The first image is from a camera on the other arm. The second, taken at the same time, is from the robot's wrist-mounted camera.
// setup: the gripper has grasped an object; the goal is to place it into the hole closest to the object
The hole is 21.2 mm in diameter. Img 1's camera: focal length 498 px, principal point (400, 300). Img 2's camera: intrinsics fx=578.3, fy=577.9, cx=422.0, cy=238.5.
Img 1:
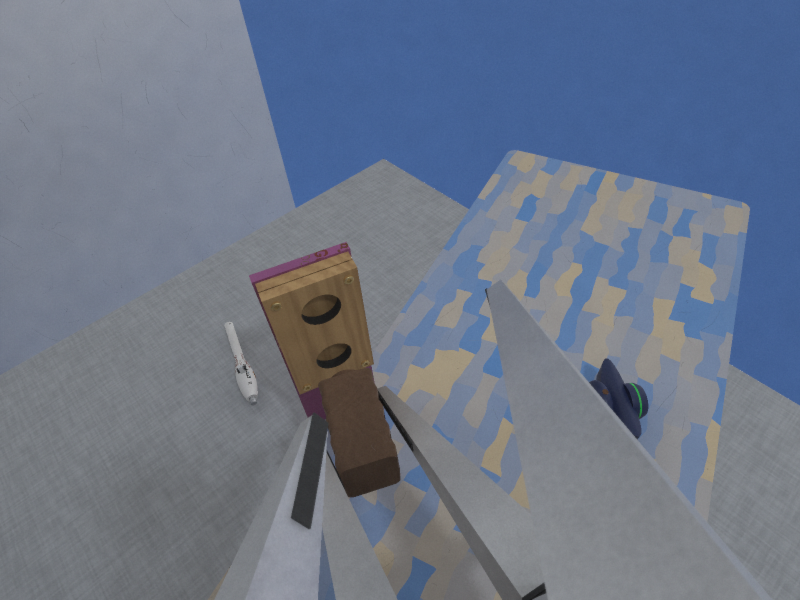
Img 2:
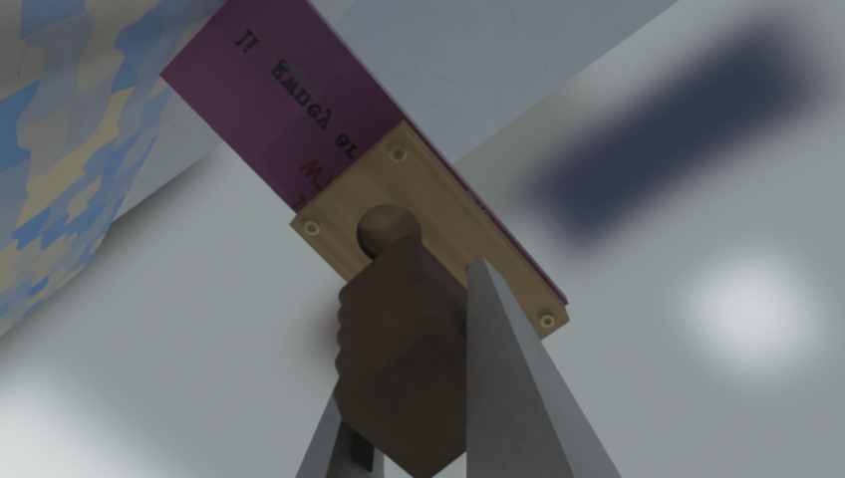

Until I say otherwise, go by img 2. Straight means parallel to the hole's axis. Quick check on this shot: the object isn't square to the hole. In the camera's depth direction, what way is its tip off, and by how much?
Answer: Away from the camera, 3°

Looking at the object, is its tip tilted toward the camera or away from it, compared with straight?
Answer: away

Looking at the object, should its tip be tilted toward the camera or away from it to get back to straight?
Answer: toward

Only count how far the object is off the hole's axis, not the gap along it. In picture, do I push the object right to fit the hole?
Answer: No

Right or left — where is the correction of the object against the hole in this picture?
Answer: Left

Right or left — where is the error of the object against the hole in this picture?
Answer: Right

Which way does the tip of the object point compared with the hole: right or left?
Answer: Left

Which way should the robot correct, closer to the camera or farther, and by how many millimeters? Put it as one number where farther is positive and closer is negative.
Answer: -4.9 mm

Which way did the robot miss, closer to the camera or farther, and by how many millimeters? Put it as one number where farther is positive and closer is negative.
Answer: +4.9 mm

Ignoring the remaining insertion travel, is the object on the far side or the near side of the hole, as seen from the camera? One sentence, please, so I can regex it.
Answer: It is on the far side.
